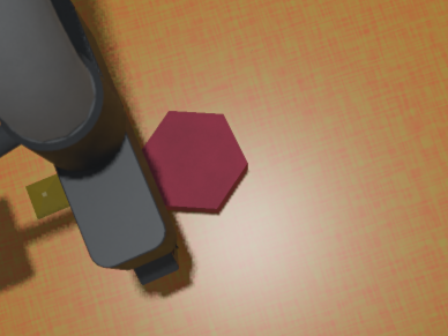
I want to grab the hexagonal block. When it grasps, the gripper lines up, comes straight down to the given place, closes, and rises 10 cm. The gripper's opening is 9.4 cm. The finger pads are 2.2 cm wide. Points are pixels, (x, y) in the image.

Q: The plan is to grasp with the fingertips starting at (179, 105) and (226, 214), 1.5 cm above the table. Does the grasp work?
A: Yes
